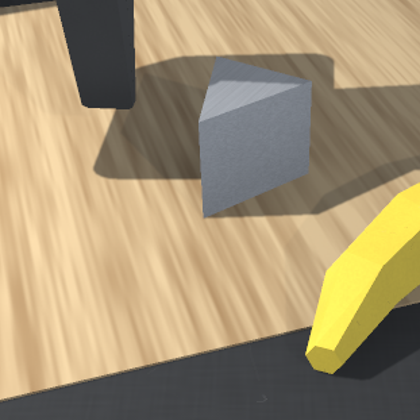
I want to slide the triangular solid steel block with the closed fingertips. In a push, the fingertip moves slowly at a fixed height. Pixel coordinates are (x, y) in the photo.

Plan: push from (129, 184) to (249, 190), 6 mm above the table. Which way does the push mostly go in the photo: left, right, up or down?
right

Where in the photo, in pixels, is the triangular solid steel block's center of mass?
(243, 133)

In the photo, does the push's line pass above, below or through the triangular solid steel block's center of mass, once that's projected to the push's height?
Below it

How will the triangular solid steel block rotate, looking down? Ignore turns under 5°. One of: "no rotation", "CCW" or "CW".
CCW
